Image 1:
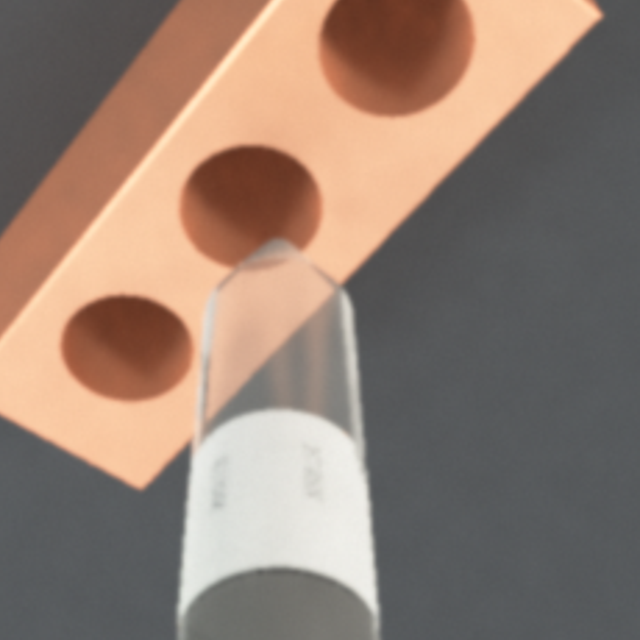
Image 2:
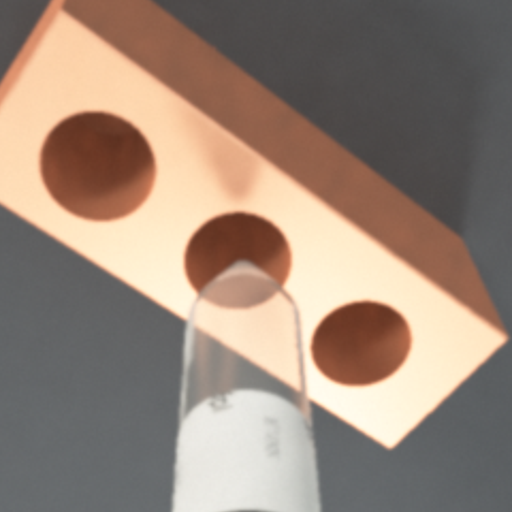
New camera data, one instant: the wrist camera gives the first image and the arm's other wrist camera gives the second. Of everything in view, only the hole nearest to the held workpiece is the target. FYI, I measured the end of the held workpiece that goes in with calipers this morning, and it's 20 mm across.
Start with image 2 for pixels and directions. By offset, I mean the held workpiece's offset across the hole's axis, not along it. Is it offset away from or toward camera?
Toward
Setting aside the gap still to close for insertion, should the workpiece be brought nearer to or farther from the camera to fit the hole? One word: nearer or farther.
farther
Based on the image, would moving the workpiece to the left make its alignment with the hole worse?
No
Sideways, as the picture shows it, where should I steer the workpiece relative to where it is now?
Further left
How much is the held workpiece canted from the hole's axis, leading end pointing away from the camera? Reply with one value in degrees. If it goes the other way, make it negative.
-2
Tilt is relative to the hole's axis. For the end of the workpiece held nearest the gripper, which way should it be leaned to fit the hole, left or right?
right
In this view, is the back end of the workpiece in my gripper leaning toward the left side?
Yes
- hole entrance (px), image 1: (250, 210)
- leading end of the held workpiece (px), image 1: (278, 254)
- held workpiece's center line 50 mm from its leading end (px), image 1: (278, 476)
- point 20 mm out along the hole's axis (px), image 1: (252, 283)
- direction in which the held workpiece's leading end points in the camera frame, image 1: [0.00, -0.62, 0.78]
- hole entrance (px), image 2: (237, 262)
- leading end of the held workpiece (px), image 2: (243, 272)
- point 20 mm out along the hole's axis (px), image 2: (241, 313)
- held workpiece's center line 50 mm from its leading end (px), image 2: (245, 441)
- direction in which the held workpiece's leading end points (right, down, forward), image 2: [0.00, -0.62, 0.78]
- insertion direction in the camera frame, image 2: [-0.03, -0.60, 0.80]
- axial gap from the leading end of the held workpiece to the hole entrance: 11 mm
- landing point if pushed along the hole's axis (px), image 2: (241, 244)
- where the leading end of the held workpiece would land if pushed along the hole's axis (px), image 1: (276, 213)
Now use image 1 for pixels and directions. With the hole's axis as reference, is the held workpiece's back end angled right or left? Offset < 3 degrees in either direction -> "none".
none
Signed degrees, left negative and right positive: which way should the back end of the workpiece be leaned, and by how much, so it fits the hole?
+2°
